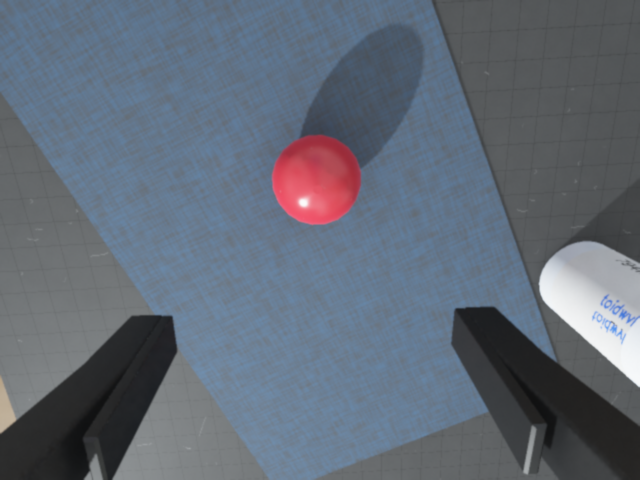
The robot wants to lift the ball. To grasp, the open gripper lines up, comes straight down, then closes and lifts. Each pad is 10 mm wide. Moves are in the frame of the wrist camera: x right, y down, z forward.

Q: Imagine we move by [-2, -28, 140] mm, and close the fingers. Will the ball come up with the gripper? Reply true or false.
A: false

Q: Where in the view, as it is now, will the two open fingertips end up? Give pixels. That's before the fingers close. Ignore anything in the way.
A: [254, 230] and [372, 227]
